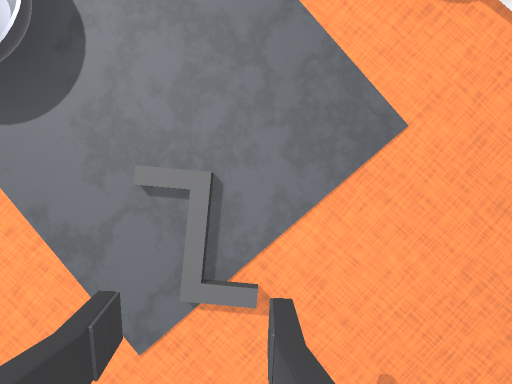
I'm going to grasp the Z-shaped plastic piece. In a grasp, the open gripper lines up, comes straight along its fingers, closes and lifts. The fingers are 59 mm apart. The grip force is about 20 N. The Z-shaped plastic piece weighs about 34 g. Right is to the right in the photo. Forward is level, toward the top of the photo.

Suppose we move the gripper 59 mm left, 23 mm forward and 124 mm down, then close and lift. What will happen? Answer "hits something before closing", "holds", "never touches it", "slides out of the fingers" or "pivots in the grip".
hits something before closing

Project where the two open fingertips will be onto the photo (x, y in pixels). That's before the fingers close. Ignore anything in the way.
[111, 229] and [187, 232]

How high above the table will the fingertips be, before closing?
5 mm
